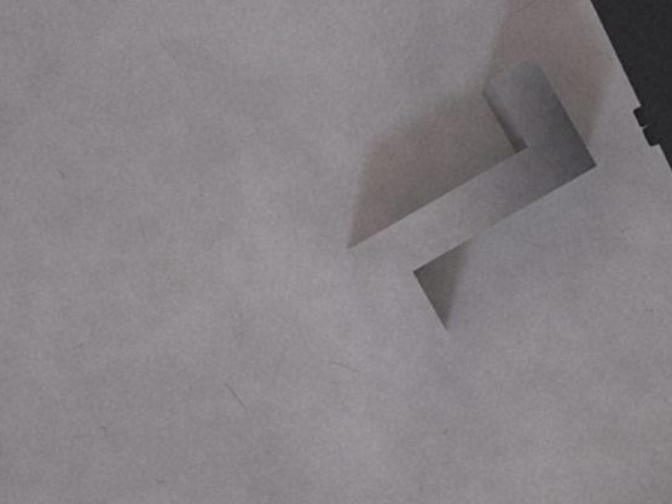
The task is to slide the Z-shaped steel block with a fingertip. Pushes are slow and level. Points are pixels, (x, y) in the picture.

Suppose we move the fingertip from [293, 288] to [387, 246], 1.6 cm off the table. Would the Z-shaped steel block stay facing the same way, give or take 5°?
Yes
